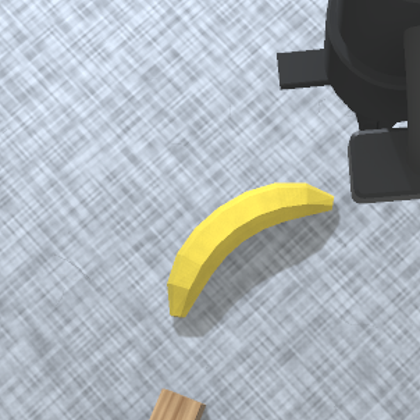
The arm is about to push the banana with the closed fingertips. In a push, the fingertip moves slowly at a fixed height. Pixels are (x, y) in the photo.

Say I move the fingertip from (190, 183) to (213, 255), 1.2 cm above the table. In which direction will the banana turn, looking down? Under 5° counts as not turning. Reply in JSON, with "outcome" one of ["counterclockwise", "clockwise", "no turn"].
{"outcome": "counterclockwise"}
